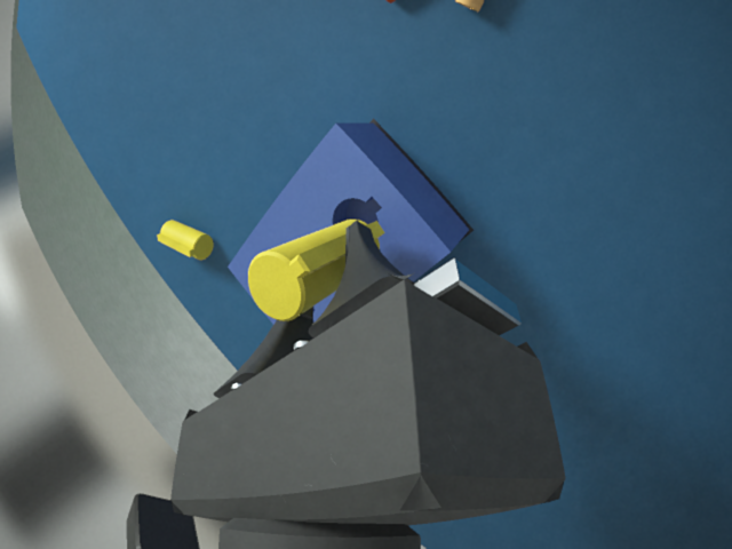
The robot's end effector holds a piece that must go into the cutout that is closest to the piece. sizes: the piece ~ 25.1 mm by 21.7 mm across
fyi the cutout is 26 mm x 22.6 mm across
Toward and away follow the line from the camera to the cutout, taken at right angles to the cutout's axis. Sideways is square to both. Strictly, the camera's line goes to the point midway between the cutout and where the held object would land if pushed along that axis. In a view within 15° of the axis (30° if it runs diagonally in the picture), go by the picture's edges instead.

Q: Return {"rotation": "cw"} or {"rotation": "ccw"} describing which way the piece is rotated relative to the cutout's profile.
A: {"rotation": "cw"}
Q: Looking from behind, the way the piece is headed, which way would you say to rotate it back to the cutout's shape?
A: Counterclockwise.
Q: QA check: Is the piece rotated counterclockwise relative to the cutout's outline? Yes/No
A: No
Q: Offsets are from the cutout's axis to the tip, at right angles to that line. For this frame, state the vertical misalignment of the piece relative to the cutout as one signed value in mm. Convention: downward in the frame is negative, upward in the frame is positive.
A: -8 mm
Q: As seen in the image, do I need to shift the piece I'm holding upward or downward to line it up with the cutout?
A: upward
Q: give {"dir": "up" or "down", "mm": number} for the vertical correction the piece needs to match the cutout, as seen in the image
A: {"dir": "up", "mm": 8}
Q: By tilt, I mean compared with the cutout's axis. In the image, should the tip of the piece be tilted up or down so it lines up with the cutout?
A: up
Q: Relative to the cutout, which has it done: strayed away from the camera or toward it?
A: toward
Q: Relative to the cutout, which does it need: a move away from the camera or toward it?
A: away
